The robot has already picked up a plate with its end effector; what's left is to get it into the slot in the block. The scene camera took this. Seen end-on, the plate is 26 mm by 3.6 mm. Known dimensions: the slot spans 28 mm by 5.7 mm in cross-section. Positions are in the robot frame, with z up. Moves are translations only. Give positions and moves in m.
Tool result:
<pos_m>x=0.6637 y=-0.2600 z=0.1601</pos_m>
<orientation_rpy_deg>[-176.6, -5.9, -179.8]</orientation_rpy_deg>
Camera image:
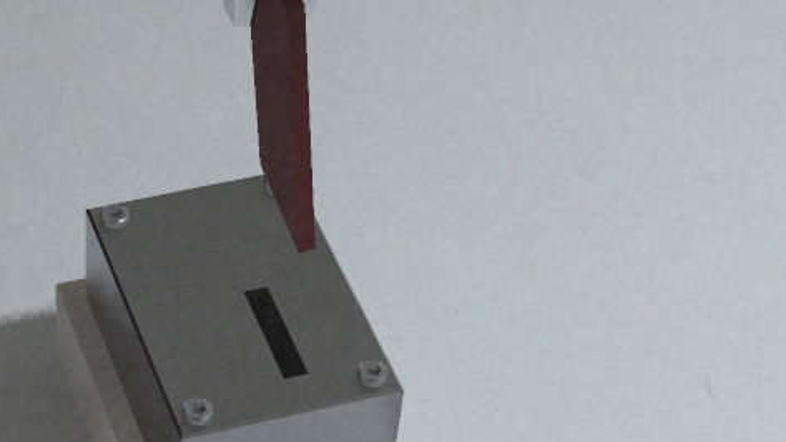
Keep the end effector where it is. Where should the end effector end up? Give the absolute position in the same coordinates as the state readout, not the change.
x=0.6637 y=-0.2600 z=0.1601

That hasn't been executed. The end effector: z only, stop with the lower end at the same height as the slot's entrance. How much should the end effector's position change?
x=0.0000 y=0.0000 z=-0.0435
